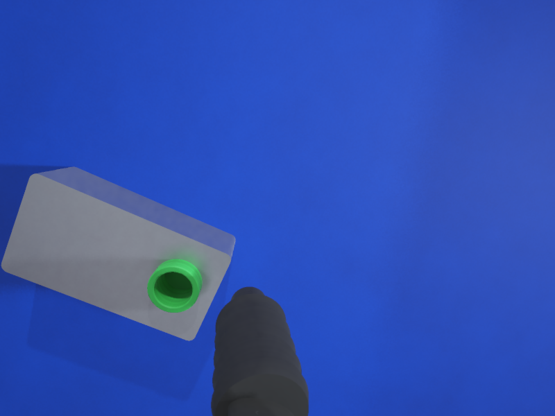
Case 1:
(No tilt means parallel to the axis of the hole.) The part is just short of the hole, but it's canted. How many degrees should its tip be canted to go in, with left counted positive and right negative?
-5.5°

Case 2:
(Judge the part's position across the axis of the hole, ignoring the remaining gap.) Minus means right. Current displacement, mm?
-25.8 mm

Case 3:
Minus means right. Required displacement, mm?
25.8 mm
